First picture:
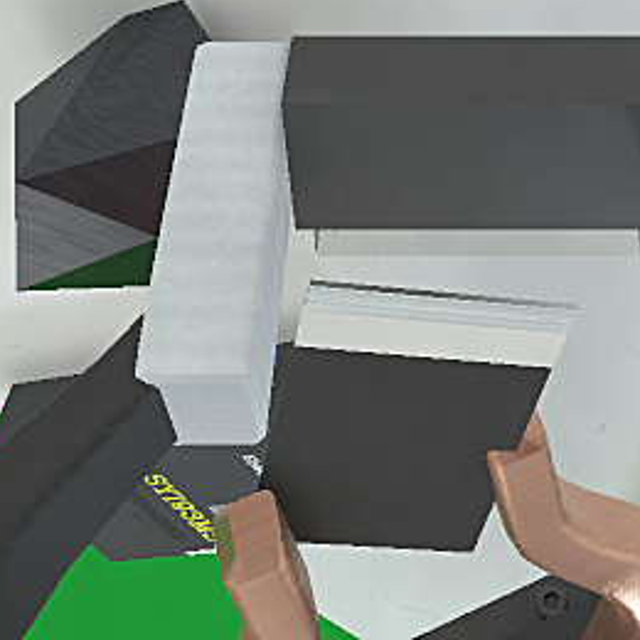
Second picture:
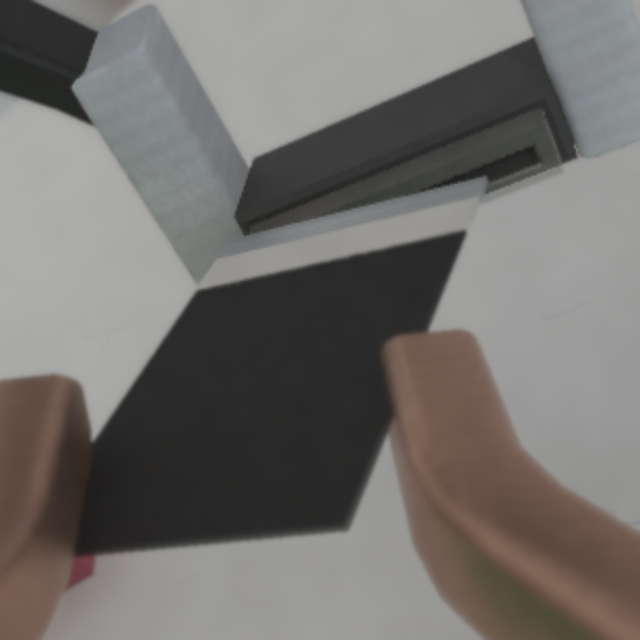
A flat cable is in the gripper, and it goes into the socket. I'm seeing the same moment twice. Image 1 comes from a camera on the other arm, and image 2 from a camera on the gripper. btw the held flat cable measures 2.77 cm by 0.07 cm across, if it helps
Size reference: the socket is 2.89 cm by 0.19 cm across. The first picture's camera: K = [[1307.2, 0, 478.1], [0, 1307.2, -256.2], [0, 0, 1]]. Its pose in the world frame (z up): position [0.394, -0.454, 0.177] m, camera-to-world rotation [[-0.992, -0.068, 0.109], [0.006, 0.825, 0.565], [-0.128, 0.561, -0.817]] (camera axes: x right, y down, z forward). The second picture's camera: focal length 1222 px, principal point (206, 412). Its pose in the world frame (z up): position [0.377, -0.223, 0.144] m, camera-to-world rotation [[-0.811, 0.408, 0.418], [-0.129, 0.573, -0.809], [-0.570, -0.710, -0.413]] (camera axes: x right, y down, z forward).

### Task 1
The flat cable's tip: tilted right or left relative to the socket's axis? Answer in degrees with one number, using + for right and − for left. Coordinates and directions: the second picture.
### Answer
11
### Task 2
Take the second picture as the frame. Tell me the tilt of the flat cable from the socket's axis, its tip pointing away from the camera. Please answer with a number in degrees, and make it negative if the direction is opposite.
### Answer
-6
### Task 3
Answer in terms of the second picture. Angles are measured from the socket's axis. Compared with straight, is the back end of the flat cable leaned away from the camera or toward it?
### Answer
Away from the camera
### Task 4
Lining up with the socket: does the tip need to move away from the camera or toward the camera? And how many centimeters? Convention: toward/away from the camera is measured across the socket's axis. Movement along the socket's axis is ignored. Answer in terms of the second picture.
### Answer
away, 0.16 cm
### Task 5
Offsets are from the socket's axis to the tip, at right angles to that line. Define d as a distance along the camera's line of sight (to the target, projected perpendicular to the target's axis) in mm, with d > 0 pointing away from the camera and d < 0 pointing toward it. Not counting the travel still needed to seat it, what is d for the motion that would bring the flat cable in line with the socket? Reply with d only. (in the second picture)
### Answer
1.6
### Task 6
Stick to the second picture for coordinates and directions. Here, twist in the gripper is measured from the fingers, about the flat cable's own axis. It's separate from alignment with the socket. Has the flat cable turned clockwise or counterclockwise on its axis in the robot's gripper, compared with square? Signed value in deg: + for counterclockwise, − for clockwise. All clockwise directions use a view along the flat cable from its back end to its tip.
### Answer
18
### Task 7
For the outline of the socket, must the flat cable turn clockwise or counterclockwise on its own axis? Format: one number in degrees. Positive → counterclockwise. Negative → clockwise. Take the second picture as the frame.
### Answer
3
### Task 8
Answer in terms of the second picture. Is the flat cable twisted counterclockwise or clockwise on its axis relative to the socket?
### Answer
clockwise
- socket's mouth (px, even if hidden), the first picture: (478, 232)
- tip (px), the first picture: (445, 295)
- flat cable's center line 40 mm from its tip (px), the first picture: (373, 506)
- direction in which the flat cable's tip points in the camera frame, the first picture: [0.22, -0.83, -0.51]
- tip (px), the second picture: (351, 213)
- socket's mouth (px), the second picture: (398, 210)
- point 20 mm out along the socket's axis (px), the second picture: (392, 302)
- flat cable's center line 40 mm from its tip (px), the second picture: (209, 468)
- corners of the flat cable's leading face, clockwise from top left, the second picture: (233, 238), (481, 177), (483, 184), (236, 244)
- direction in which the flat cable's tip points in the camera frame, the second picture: [0.35, -0.59, 0.73]
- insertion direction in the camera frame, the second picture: [0.15, -0.54, 0.83]
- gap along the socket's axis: 0.51 cm
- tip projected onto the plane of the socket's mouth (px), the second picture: (354, 192)
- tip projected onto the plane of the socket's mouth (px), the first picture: (445, 263)
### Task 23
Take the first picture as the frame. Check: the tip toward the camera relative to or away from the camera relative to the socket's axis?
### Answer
toward
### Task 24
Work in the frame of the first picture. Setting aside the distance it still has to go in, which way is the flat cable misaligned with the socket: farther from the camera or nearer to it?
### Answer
Nearer
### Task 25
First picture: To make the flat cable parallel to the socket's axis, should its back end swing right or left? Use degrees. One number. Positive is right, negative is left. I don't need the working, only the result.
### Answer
13
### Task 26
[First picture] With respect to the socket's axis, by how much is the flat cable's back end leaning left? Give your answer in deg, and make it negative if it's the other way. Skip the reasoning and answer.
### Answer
13
